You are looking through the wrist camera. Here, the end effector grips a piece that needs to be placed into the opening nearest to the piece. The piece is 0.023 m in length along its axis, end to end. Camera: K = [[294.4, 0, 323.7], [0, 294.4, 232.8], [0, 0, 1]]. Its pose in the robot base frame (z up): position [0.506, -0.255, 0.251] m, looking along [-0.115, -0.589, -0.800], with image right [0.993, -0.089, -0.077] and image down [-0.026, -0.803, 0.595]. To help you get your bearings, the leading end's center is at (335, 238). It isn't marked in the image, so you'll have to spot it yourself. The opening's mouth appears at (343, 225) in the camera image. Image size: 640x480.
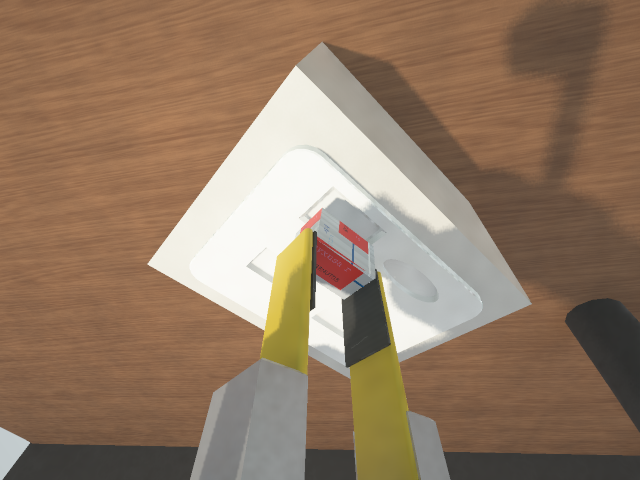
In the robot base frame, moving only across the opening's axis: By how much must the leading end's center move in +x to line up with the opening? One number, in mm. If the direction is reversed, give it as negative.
3.8
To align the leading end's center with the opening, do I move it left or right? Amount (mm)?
right, 3.6 mm
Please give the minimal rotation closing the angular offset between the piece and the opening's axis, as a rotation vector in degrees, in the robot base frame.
[0, 1, 0]
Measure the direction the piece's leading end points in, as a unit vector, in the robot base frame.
[0.01, 0.00, -1.00]
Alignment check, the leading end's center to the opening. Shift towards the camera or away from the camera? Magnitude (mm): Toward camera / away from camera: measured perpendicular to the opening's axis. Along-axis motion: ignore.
towards, 2.0 mm
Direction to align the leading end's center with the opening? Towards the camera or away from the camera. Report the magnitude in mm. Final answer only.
towards, 2.0 mm
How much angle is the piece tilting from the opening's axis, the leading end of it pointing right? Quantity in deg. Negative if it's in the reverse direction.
1
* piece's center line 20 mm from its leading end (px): (332, 266)
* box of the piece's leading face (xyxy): [298, 208, 371, 265]
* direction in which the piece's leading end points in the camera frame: [0.09, -0.60, 0.80]
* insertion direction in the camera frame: [0.08, -0.60, 0.80]
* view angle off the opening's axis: 35°
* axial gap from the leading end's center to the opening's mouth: 8.5 mm
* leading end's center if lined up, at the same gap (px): (342, 235)
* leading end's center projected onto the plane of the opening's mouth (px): (335, 228)
